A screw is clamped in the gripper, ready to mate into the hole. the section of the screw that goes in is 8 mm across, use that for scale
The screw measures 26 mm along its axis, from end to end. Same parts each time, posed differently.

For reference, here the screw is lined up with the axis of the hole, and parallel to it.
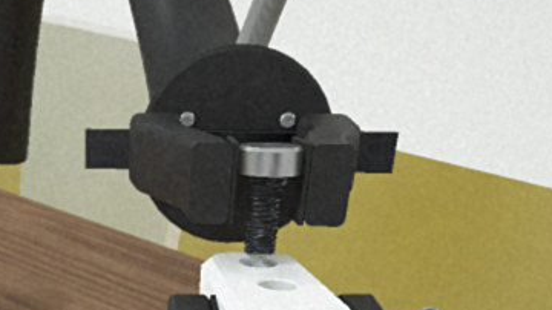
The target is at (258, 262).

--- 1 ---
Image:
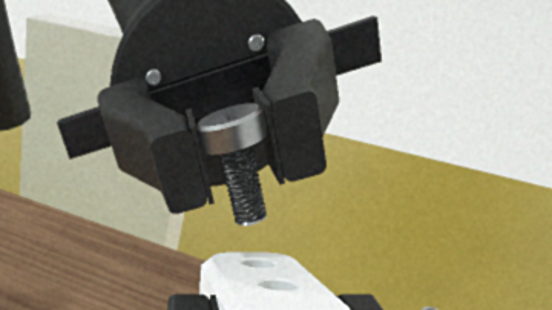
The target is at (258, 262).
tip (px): (251, 218)

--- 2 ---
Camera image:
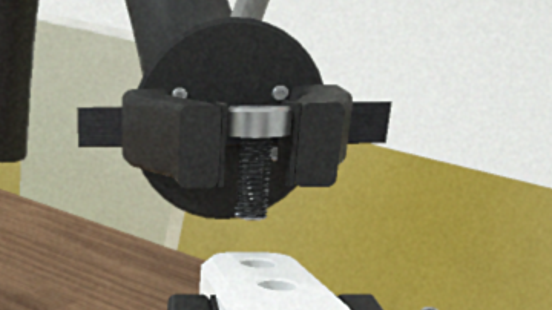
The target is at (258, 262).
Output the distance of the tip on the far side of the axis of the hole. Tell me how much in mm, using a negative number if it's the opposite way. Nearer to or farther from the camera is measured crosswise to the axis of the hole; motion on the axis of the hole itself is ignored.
2.0
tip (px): (251, 217)

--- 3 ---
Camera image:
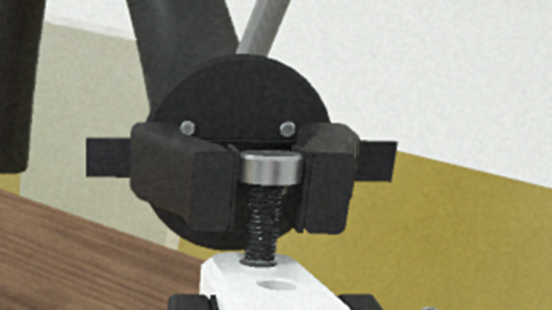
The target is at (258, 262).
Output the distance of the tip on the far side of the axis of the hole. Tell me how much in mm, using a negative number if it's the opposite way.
0.1
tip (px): (259, 259)

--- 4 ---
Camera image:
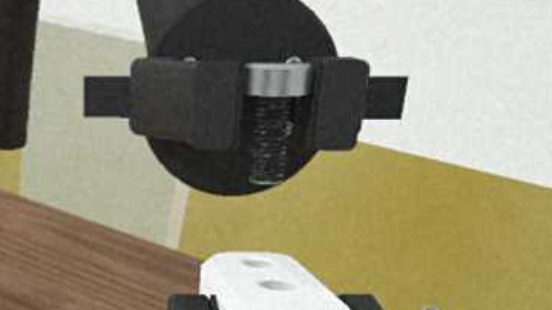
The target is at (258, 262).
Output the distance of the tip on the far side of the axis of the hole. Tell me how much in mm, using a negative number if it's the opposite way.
0.0
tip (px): (265, 181)

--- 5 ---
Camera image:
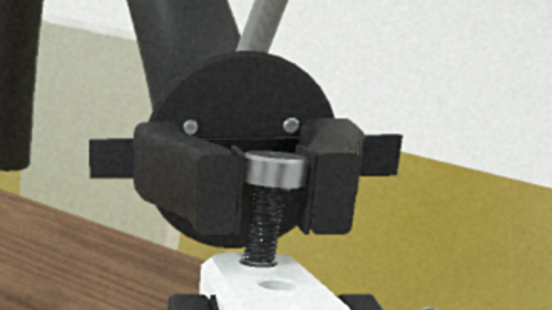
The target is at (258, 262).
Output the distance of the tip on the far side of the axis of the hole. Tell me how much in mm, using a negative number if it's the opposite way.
-0.1
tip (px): (258, 261)

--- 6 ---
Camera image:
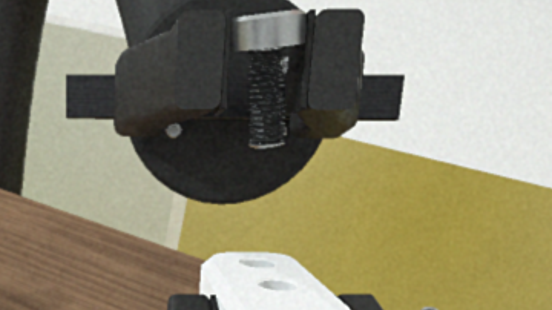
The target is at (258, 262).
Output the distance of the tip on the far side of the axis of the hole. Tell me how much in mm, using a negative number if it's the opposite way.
-9.6
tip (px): (266, 144)

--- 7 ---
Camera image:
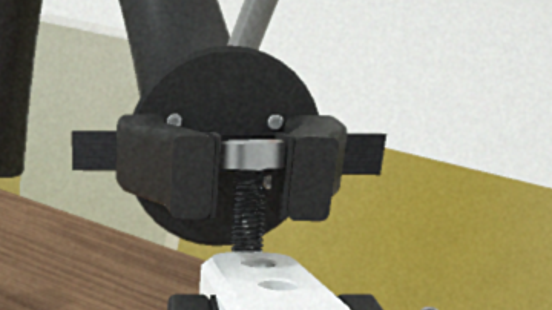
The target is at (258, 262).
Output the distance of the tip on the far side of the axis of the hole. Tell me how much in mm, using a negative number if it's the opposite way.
-4.5
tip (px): (246, 251)
